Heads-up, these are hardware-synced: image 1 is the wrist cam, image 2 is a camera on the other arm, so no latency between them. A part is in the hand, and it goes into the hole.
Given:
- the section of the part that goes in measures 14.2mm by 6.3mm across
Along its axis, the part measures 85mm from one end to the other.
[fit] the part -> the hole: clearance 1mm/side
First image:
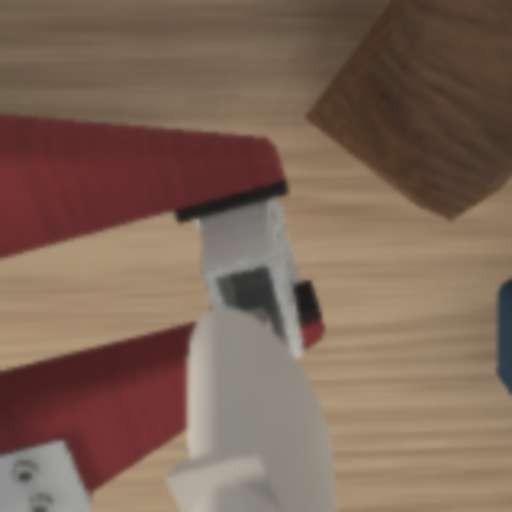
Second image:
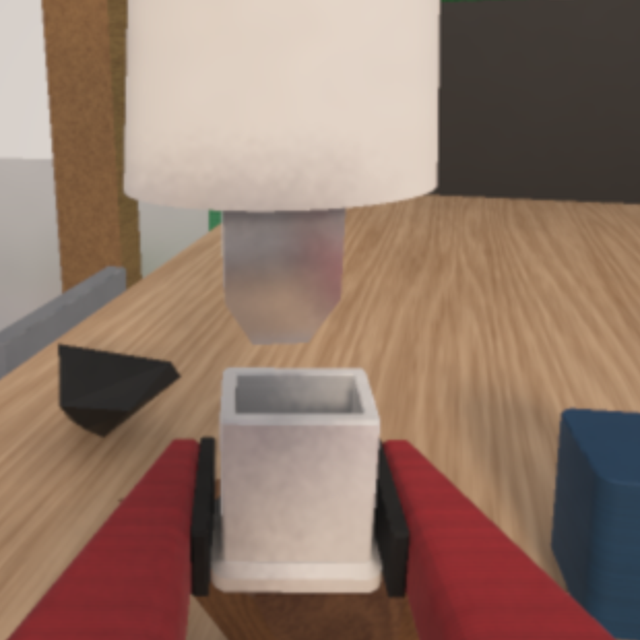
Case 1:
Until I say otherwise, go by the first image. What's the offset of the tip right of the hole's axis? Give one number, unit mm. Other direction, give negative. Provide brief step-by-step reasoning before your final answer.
Tip at [259, 329], hole at [254, 314]
Gap along the axis ≈ 7.7 mm
Pushed straight in, it lands at [256, 301]
Its miss has a component of 3.5 px right
Scale that way ≈ 6.41 px/mm
Offset = 3.5 / 6.41 = 0.5 mm
=> 0.5
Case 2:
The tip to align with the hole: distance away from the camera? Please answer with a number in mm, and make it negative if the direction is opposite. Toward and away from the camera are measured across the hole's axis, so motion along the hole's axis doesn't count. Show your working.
The first image: tip at [259, 329], hole at [254, 314]
The second image: tip at [279, 336], hole at [296, 392]
Let g be the gap along the axis, d the offset away from the first image's camera, and s the offset to the right in the first image
s ≈ 0.5 mm
In the first image it looks 2.2 mm out along the axis: 0.55 g + 0.83 d = 2.2
In the second image it looks 6.7 mm out along the axis: 0.82 g - 0.03 d + 0.58 s = 6.7
Solving: g = 7.7 mm, d = -2.5 mm
=> 2.5
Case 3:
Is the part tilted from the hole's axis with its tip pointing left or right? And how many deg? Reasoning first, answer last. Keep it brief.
Tip at [259, 329]
30 mm back along its center line: [264, 471]
If it were straight, that would be at [276, 468]
The difference has a component of 11.5 px left
At about 8.22 px/mm, that's 11.5 / 8.22 = 1.4 mm
Its rear end leans asin(1.4 / 30) = 3° that way, so its tip points right
=> right, 3°
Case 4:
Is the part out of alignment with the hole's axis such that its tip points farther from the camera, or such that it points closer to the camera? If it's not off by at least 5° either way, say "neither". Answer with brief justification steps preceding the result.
If it were straight, the part would be seen about 34° from end-on
It's seen about 35° from end-on
Its rear end leans 35 - 34 = 1° farther from the camera, so its tip points closer to the camera
=> neither
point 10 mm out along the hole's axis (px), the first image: [258, 352]
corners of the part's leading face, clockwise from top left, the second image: [250, 331], [304, 329], [308, 342], [252, 345]
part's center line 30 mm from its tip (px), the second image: [283, 111]
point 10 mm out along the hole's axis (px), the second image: [298, 324]
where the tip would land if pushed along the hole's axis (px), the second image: [278, 388]
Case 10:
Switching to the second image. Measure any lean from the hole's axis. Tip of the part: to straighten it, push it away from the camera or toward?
Toward
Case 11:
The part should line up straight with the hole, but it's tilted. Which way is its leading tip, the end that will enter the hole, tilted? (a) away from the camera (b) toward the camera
a
